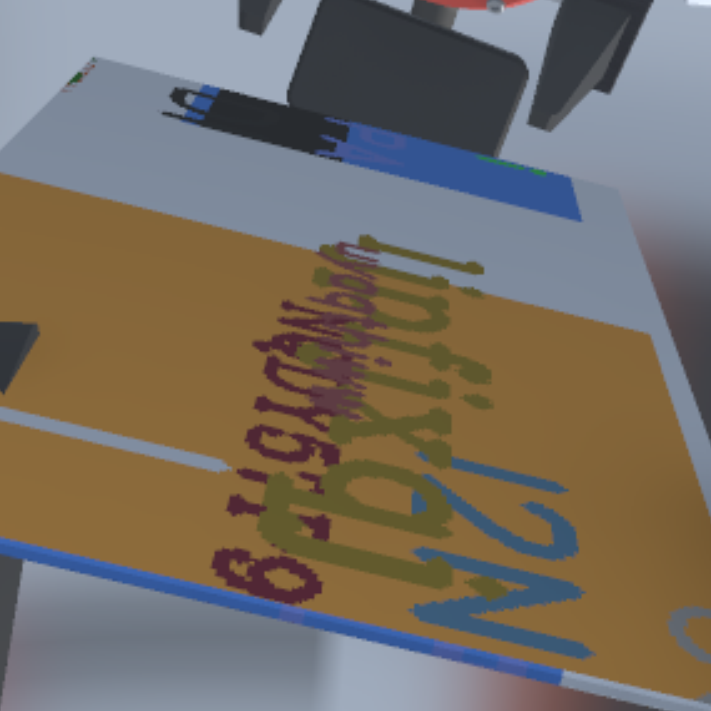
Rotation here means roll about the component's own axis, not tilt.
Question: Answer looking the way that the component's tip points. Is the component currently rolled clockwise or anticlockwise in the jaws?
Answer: Clockwise
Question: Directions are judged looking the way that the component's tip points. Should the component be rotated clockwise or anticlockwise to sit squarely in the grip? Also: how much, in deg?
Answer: Anticlockwise, 12°
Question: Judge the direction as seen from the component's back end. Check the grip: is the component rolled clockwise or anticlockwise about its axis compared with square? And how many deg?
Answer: Clockwise, 12°
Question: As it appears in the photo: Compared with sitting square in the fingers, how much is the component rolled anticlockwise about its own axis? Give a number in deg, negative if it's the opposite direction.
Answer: -12
